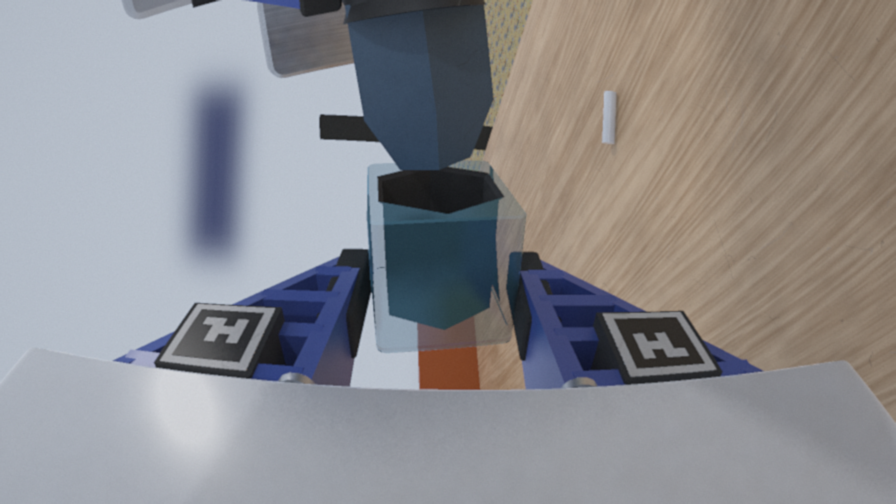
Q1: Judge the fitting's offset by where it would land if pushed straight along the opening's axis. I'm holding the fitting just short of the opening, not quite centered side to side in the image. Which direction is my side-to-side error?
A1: Leftward.
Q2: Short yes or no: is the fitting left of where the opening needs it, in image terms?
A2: Yes
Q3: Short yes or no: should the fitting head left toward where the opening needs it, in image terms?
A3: No
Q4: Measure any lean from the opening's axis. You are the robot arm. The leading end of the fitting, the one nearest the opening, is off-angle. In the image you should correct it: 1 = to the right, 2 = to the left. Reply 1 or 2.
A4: 2
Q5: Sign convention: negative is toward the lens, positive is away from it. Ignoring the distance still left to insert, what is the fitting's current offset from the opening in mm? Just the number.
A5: -6
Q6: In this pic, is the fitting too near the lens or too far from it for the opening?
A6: Too near
